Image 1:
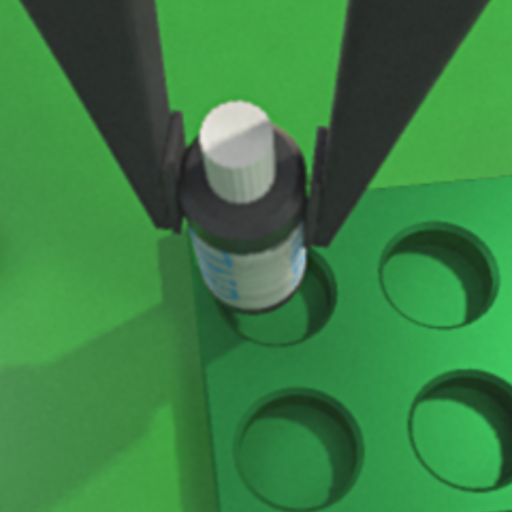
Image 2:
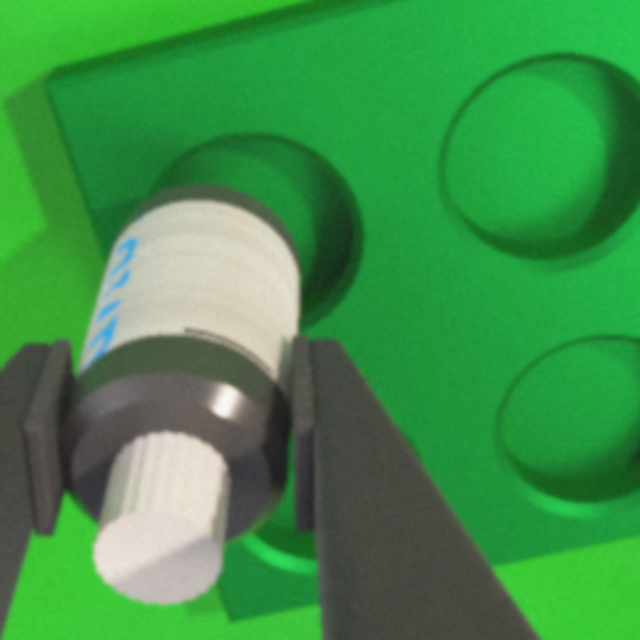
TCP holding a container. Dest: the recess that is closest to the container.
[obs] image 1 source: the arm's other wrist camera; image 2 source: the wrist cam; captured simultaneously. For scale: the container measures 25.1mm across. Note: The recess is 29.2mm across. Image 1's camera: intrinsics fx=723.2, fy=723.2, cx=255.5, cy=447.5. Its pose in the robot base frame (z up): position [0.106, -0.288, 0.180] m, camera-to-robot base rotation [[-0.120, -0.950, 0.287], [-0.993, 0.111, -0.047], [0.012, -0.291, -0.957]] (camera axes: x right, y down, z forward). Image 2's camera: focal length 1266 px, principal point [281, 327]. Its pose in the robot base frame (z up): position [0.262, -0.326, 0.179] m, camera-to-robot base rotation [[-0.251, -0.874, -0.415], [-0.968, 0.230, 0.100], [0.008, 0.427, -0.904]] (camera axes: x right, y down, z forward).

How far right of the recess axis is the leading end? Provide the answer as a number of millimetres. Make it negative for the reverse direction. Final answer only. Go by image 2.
-5.9
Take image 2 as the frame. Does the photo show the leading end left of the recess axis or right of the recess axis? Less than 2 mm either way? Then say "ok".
Left
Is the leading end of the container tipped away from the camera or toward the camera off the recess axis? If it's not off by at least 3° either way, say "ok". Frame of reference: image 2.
Toward
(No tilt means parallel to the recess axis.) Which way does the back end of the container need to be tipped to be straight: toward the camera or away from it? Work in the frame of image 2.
The back end needs to be tipped toward the camera.
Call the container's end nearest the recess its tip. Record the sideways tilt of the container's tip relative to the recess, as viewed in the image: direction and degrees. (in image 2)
Right, 2°
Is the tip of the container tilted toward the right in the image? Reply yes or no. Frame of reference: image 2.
yes
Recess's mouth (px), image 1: [276, 290]
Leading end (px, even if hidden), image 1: [254, 270]
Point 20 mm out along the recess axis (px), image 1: [279, 247]
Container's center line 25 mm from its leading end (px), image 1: [248, 224]
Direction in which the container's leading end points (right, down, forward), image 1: [0.05, 0.16, 0.99]
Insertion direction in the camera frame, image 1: [-0.01, 0.29, 0.96]
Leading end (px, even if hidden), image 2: [207, 259]
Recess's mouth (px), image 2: [251, 241]
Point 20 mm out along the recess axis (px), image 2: [249, 298]
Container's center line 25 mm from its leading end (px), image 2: [189, 364]
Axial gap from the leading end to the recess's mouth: 7.9 mm
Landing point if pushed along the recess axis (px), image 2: [209, 238]
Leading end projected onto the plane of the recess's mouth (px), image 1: [253, 286]
